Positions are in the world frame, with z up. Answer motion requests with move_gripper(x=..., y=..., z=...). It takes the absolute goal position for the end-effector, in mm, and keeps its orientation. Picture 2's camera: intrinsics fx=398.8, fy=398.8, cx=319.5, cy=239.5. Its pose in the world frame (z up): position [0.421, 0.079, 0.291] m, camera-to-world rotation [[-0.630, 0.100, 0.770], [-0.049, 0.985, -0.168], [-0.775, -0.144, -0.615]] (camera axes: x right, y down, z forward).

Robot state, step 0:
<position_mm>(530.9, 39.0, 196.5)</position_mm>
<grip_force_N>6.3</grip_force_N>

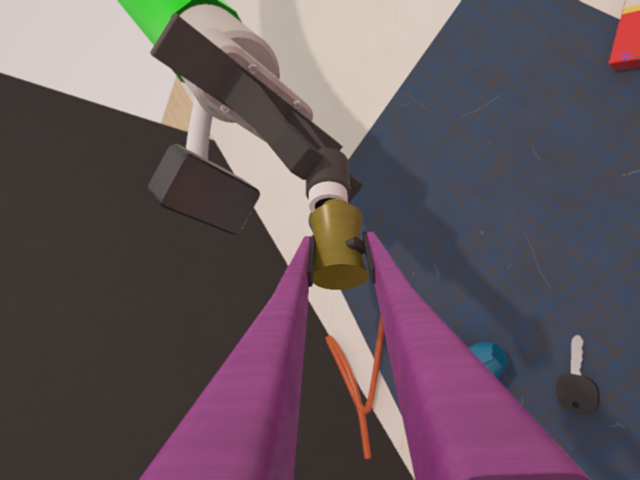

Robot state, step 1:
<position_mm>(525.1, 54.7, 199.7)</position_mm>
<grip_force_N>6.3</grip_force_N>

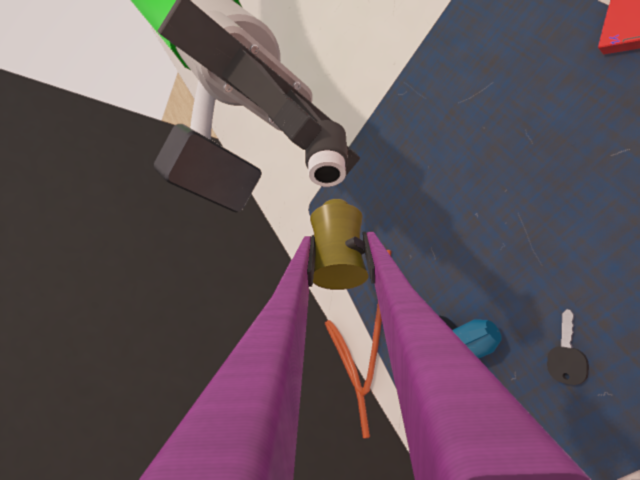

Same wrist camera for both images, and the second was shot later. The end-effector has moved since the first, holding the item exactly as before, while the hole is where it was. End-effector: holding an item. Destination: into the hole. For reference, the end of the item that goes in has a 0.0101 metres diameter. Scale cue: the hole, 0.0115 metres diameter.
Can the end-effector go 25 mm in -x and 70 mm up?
move_gripper(x=500.1, y=54.7, z=269.7)
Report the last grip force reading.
6.3 N
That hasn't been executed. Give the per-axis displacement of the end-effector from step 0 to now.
(-5.8, 15.7, 3.2)
